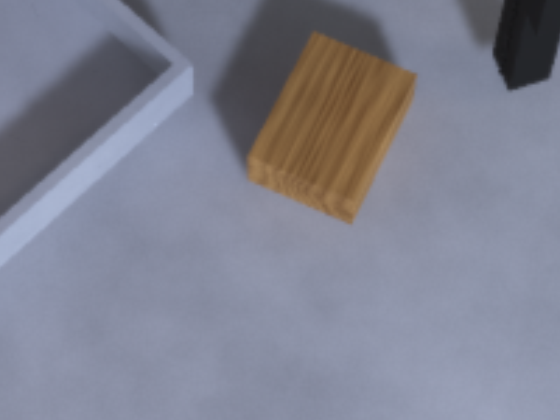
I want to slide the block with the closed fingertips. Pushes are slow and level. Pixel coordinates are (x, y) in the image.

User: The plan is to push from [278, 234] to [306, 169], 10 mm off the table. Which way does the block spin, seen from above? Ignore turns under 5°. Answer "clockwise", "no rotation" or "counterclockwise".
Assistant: no rotation
